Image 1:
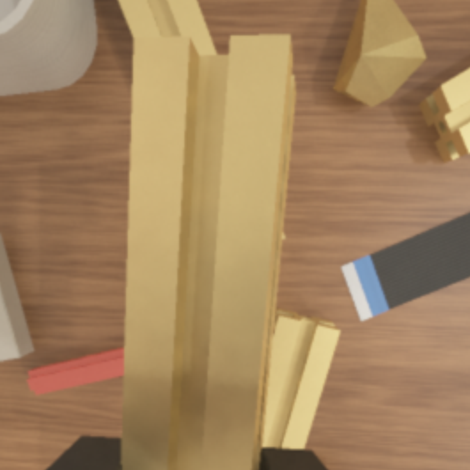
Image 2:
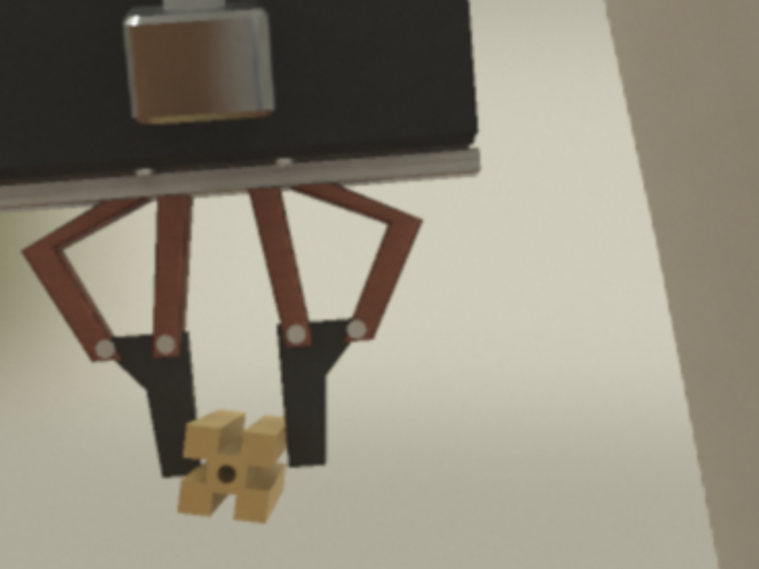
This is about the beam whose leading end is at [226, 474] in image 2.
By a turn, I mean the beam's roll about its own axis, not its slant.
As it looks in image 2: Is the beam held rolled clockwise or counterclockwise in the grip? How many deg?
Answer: 12° clockwise
